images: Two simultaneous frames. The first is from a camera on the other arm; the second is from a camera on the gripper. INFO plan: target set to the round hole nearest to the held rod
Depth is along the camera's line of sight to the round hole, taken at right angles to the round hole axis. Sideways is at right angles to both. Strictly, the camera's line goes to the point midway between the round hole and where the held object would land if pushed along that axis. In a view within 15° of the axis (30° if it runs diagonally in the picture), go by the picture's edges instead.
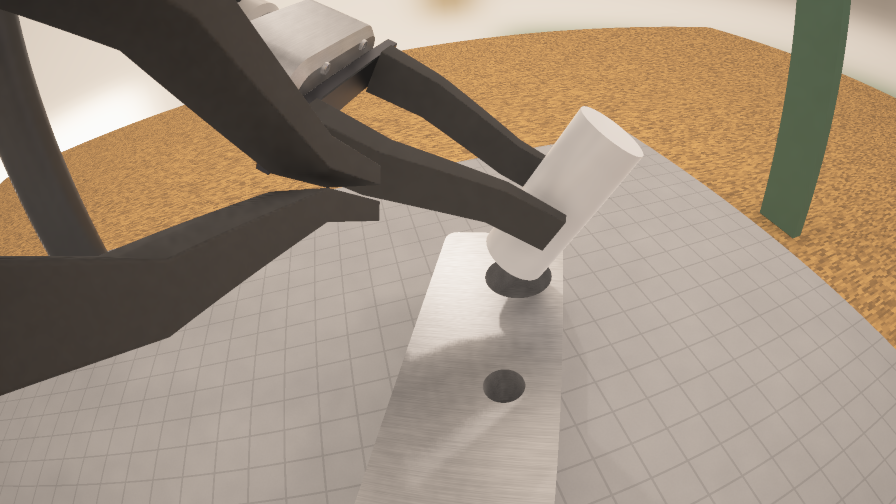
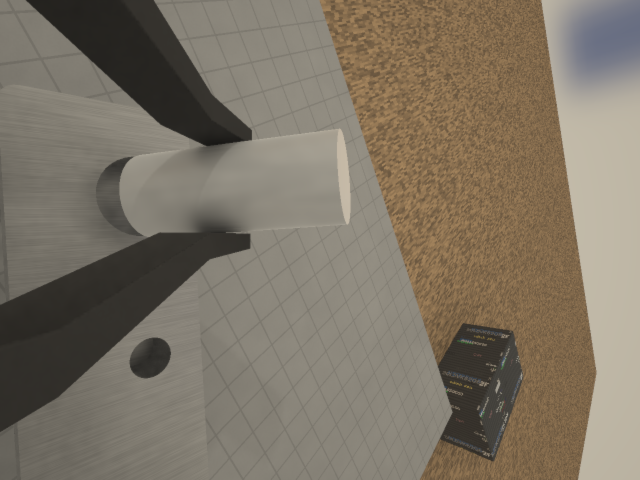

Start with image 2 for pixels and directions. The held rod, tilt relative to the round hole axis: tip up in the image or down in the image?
Up
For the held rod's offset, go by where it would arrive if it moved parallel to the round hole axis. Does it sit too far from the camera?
No.
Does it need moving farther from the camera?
Yes.
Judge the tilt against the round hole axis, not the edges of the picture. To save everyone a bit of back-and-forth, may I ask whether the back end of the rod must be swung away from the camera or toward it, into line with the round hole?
Toward
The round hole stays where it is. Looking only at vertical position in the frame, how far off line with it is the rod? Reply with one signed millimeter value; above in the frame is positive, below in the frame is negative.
-1.2 mm
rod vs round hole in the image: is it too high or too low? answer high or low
low
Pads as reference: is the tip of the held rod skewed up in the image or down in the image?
Down
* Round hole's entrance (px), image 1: x=518, y=275
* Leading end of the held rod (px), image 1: x=515, y=254
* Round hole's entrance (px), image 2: x=141, y=196
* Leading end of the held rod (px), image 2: x=150, y=196
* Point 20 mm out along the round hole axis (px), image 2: x=159, y=190
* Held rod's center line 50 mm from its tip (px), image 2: x=281, y=183
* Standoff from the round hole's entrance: 13.8 mm
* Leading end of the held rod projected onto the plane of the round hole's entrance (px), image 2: x=138, y=200
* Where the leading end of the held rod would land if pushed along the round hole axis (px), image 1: x=515, y=277
